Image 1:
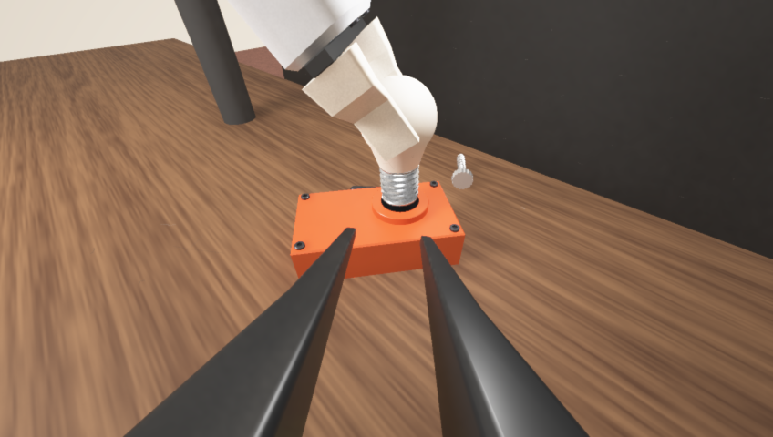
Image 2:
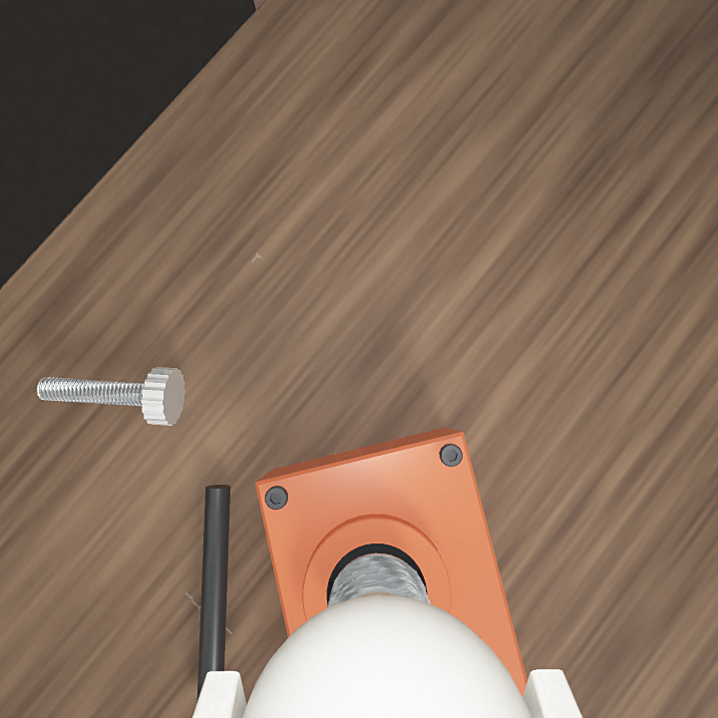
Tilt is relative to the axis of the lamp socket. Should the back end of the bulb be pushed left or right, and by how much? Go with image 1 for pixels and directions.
Right, 2.2°
